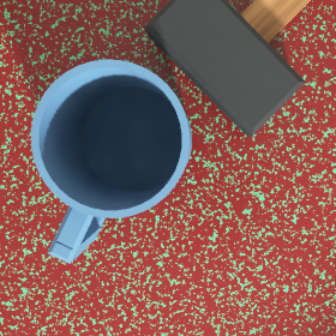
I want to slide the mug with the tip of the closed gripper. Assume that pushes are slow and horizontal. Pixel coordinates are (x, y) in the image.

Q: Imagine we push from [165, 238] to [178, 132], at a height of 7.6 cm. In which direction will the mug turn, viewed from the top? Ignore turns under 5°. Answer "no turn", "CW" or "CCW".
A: CCW
